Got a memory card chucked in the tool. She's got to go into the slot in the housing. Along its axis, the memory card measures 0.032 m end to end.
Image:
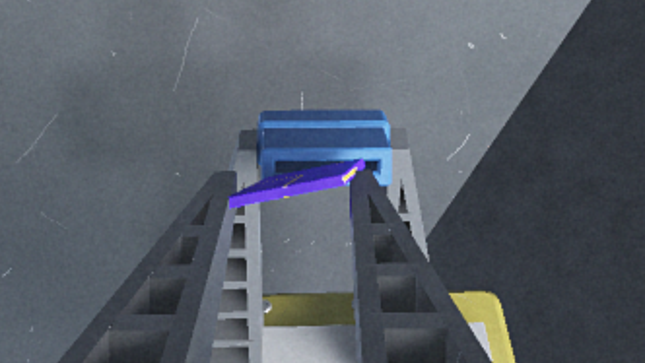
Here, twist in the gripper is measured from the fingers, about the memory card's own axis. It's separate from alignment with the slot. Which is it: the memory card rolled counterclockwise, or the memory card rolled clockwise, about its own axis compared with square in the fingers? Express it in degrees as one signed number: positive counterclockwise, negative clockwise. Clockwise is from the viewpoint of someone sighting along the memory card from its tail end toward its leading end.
12
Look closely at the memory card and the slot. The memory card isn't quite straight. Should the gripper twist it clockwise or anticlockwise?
clockwise
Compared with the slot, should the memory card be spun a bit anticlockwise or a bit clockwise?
clockwise
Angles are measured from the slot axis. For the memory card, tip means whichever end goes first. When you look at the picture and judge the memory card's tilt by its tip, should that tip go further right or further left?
The tip should go further left.
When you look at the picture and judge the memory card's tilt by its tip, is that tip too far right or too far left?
The tip is too far right.
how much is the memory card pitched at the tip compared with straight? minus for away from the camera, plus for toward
-19°
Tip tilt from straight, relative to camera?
19° away from the camera.
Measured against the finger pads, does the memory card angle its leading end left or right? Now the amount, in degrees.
Right, 9 degrees
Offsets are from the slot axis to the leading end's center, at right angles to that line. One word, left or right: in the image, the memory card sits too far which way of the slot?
left
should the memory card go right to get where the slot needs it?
yes
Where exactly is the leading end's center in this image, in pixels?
[314, 172]
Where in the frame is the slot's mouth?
[326, 167]
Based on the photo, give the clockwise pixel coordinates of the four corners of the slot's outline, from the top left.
[274, 162], [378, 161], [378, 173], [274, 174]
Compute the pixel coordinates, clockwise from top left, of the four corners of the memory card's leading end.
[265, 177], [363, 157], [365, 166], [267, 186]
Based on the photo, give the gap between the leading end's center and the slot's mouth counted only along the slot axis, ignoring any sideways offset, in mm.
2.4 mm
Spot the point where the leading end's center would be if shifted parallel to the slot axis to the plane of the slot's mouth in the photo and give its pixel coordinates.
[314, 167]
